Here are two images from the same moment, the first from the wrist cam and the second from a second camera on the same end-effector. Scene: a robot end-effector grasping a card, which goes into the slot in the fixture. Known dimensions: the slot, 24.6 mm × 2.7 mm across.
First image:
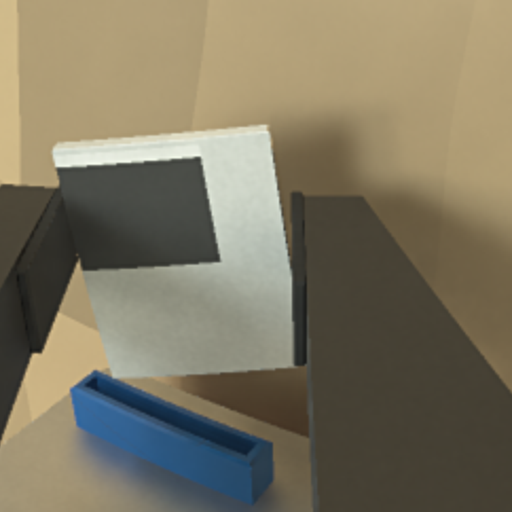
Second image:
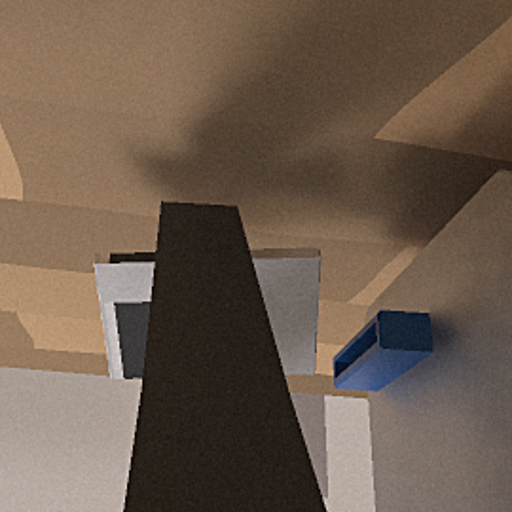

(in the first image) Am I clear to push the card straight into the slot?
No. Swing the card's back end 8° right, pivoting on its leading end. Twist it 29° clockwise, as seen from its back end. Shift the card 5.7 mm left and 1.2 mm to the near side. Then slide it straight in.

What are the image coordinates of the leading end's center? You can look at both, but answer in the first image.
(209, 369)

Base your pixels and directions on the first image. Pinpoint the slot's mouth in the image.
(166, 414)

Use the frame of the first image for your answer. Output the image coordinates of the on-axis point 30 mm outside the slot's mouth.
(148, 211)

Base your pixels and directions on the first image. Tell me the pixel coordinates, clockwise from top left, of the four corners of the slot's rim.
(83, 385), (96, 375), (258, 442), (246, 455)

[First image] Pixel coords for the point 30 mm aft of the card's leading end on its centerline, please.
(162, 154)

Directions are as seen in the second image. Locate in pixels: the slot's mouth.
(353, 352)

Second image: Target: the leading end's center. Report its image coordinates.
(317, 313)

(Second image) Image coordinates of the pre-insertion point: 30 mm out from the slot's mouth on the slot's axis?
(154, 339)

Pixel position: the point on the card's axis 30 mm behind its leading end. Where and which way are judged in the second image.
(116, 319)

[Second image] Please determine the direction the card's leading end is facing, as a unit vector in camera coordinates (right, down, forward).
[1.00, -0.03, -0.03]

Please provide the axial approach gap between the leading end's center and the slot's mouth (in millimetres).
6.2 mm

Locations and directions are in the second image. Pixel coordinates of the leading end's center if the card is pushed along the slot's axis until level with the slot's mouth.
(358, 316)

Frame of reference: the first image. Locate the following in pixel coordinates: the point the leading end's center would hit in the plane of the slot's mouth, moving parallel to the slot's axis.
(211, 406)
